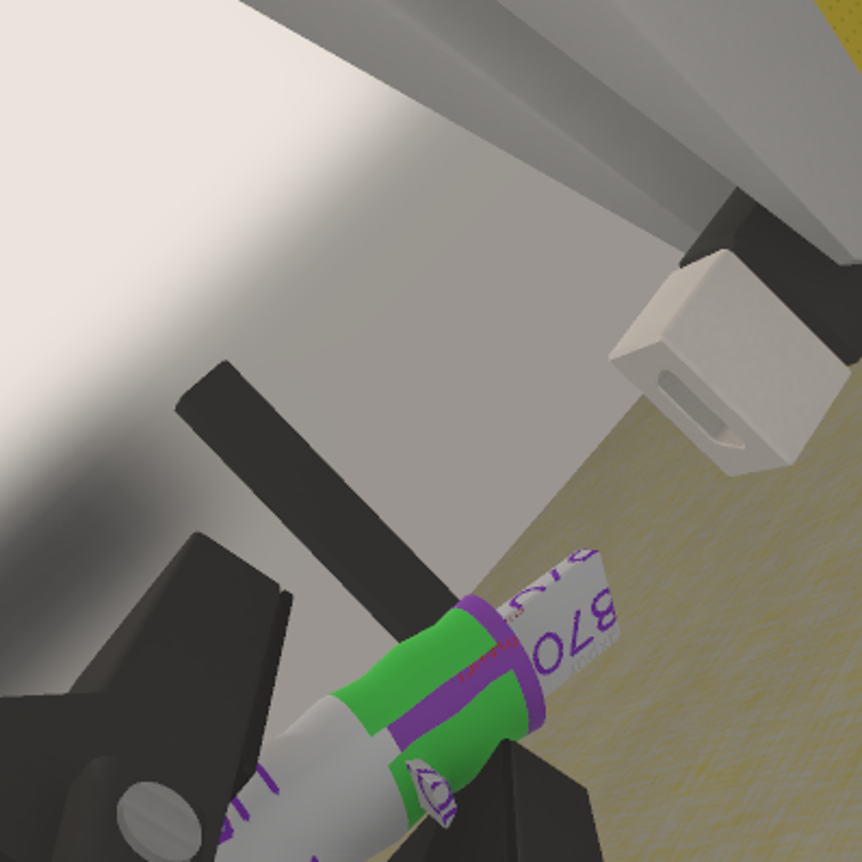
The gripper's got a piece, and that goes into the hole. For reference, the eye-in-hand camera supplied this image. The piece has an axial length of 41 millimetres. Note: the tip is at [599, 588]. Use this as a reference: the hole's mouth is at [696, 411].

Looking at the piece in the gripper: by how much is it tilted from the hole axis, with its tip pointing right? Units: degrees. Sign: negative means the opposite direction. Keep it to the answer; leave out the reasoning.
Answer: 16
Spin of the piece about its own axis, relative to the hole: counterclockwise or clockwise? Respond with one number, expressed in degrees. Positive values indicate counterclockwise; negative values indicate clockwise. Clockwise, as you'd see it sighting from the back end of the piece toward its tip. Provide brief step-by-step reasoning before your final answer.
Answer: Across its tip, its midline runs from [589, 546] to [610, 628]
Matched to the hole, that would run from [573, 542] to [626, 634]
So it's rolled about 29° clockwise
Answer: -29
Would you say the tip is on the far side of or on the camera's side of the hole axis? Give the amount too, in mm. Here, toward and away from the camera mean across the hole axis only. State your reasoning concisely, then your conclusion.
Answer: Tip at [599, 588], hole at [696, 411]
Gap along the axis ≈ 20.5 mm
Pushed straight in, it lands at [726, 403]
Its miss has a component of 24.0 px towards the camera
Scale that way ≈ 5.13 px/mm
Offset = 24.0 / 5.13 = 4.7 mm
Answer: Camera's side, 4.7 mm
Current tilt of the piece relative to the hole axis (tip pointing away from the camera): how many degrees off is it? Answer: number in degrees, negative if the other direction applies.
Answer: 8
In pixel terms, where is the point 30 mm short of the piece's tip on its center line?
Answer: [291, 821]
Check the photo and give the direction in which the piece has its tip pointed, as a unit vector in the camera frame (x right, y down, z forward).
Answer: [0.76, -0.42, 0.49]
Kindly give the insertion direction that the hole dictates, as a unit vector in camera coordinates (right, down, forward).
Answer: [0.58, -0.67, 0.45]
